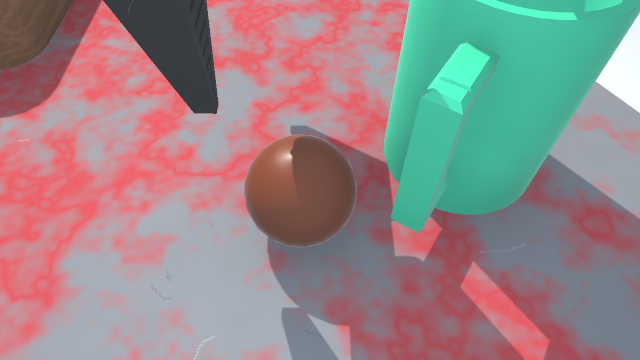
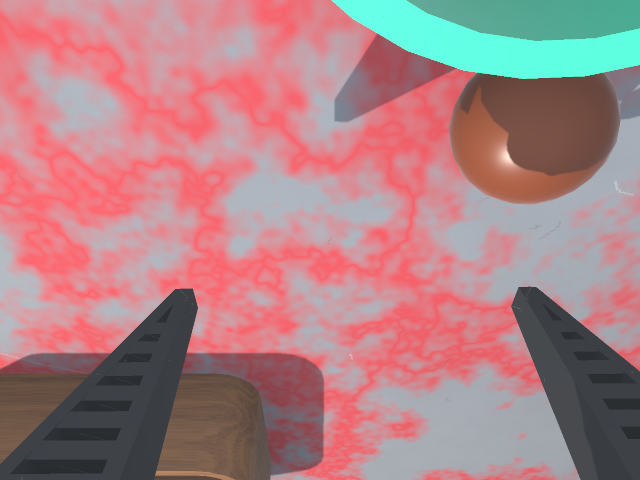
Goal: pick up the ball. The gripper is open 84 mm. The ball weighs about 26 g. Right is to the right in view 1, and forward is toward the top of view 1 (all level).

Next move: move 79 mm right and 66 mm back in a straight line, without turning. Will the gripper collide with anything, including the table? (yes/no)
yes
